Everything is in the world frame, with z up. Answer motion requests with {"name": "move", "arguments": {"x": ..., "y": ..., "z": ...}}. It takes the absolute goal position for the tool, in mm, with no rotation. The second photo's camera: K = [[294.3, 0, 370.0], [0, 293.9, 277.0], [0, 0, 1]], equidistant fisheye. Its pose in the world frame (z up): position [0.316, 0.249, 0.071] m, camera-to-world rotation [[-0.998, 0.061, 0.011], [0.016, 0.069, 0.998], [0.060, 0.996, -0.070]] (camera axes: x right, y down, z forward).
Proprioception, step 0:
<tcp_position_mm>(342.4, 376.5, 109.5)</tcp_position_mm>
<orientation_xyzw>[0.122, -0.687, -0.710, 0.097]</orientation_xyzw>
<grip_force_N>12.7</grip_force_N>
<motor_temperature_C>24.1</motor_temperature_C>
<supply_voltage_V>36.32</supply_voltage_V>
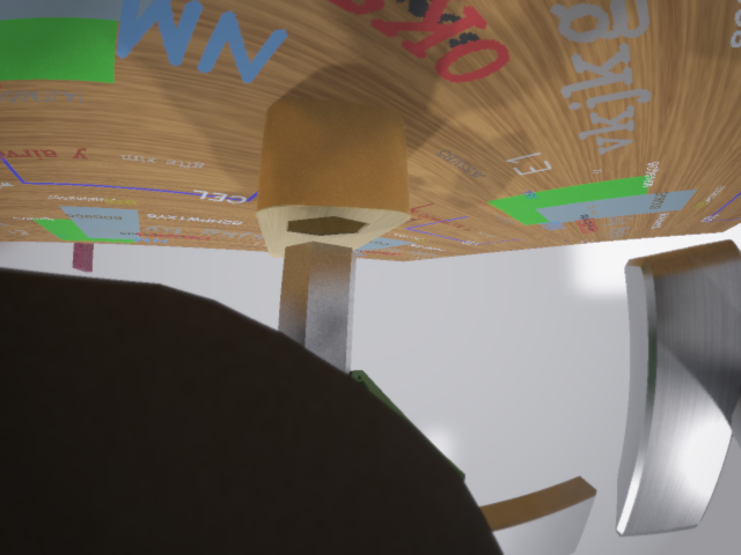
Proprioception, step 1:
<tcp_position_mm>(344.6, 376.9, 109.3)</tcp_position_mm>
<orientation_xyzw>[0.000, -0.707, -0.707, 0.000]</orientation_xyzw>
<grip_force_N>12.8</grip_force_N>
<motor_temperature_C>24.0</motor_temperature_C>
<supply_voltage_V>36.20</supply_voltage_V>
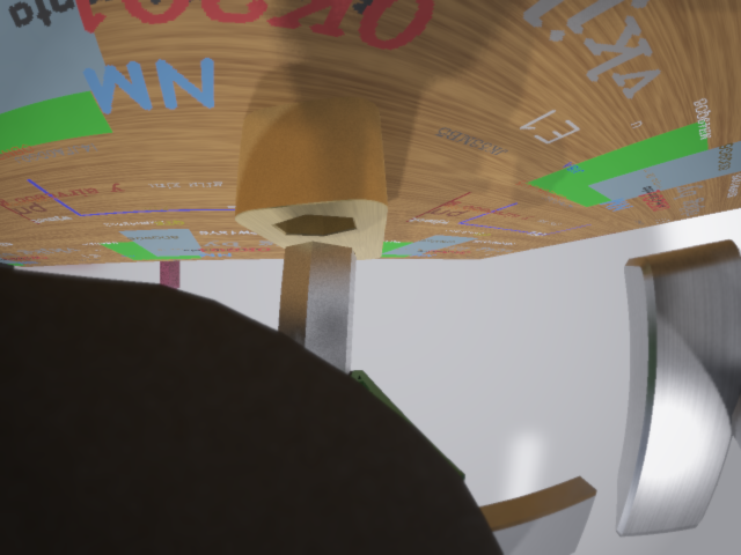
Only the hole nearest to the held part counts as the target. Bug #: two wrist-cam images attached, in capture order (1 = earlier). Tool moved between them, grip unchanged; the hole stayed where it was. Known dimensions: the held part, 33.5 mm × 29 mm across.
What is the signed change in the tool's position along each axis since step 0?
(2.2, 0.4, -0.2)
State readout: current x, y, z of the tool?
(344.6, 376.9, 109.3)
